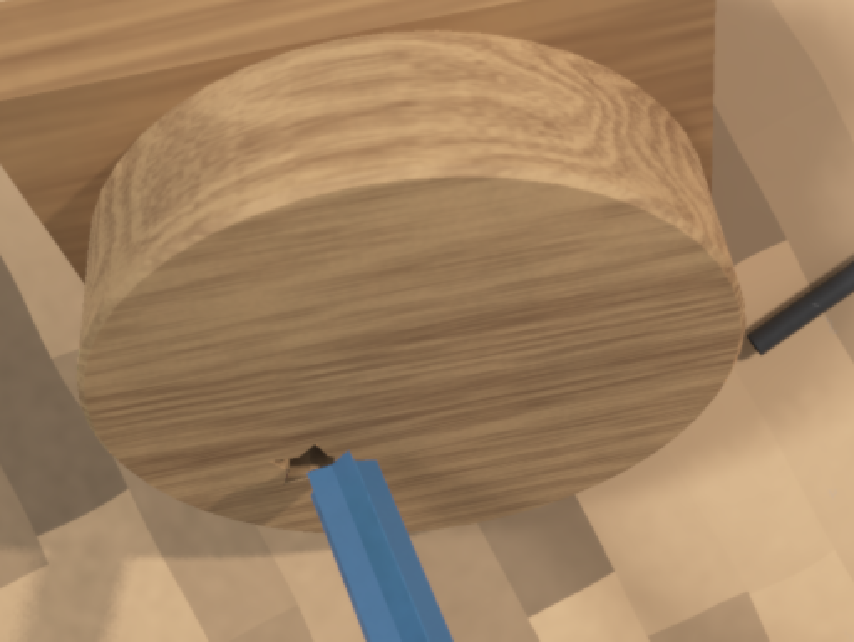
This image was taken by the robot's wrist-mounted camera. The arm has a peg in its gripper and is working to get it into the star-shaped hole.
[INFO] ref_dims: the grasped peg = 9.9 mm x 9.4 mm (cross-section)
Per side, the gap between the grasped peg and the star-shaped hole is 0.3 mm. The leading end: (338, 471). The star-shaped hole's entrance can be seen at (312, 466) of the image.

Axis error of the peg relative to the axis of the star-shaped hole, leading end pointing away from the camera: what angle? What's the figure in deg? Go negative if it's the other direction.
+3

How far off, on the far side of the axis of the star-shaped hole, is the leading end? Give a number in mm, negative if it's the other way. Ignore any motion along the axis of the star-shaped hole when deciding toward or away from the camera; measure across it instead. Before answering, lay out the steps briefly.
Leading end at (338, 471), star-shaped hole at (312, 466)
Gap along the axis ≈ 3.4 mm
Pushed straight in, it lands at (337, 448)
Its miss has a component of 15.9 px nearer to the camera
Scale that way ≈ 3.59 px/mm
Offset = 15.9 / 3.59 = 4.4 mm
=> -4.4

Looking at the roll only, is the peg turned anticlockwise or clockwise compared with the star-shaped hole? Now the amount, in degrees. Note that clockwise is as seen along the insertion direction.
clockwise, 10°

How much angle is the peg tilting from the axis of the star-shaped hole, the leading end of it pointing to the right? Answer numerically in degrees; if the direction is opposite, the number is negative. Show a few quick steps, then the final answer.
Leading end at (338, 471)
20 mm back along its center line: (392, 604)
If it were straight, that would be at (347, 618)
The difference has a component of 45.1 px to the right
At about 8.23 px/mm, that's 45.1 / 8.23 = 5.5 mm
Its rear end leans asin(5.5 / 20) = 16° that way, so its leading end points to the left
=> -16

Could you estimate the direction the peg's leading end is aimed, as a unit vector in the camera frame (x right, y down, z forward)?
[-0.41, -0.71, 0.58]

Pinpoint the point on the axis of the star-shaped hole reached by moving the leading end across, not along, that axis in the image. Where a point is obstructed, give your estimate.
(313, 489)

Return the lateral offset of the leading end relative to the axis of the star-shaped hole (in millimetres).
5.6 mm
